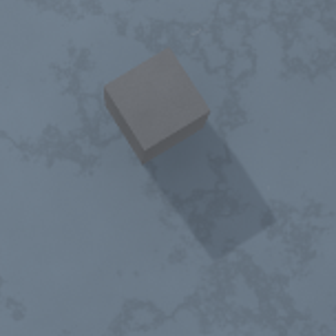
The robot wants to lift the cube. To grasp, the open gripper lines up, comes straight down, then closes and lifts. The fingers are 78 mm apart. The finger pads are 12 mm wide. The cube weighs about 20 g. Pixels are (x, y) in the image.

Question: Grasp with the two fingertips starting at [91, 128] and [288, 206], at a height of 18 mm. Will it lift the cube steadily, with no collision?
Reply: No
